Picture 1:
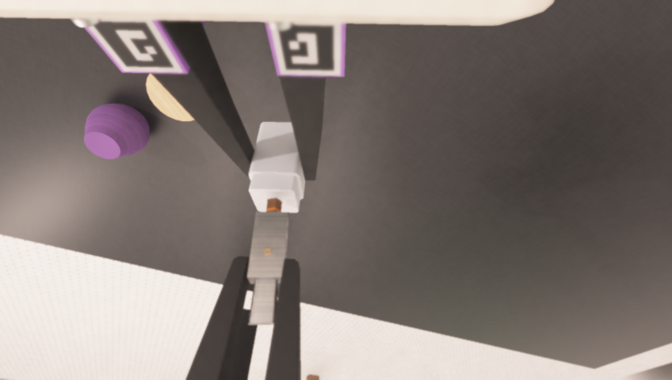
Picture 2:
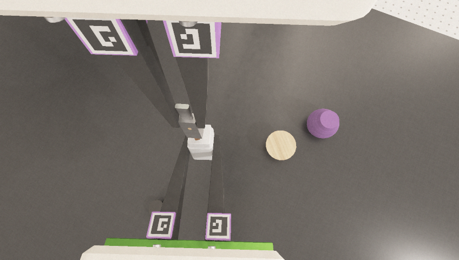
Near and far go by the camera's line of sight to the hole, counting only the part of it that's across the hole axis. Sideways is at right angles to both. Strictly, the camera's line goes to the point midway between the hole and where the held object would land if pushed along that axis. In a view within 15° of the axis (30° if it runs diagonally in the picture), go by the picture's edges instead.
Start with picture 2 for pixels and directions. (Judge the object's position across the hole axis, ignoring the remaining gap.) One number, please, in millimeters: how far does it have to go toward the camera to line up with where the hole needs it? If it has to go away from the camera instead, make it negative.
-4 mm
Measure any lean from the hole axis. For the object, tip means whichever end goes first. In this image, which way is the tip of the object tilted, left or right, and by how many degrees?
Right, 3 degrees
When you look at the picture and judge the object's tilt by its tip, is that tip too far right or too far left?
The tip is too far right.
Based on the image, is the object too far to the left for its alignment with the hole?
Yes
